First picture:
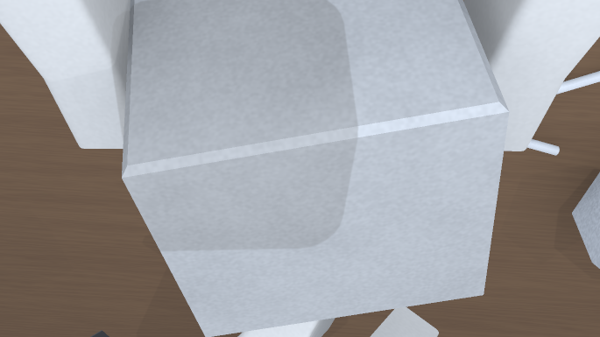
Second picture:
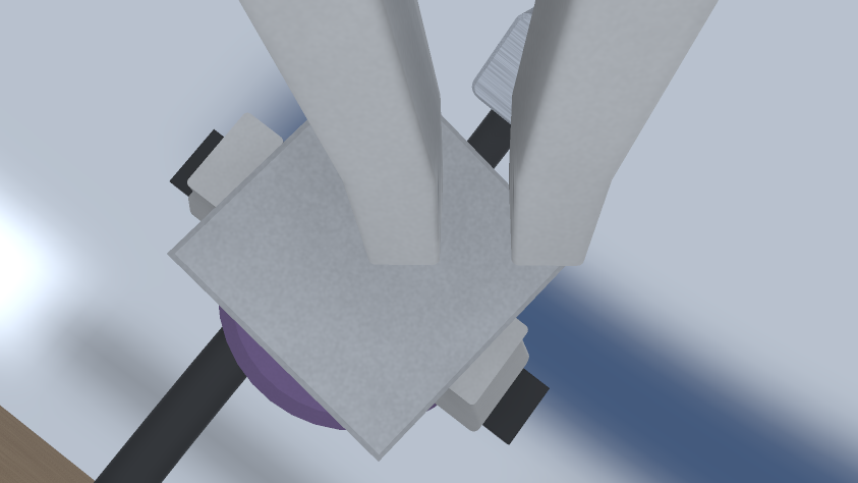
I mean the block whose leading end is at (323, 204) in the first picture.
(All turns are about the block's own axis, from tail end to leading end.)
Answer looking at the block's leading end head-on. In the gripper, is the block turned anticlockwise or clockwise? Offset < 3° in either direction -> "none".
Clockwise
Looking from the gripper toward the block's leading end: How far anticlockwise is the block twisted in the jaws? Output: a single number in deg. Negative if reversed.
7
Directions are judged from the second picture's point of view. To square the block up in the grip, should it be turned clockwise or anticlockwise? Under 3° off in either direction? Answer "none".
Anticlockwise
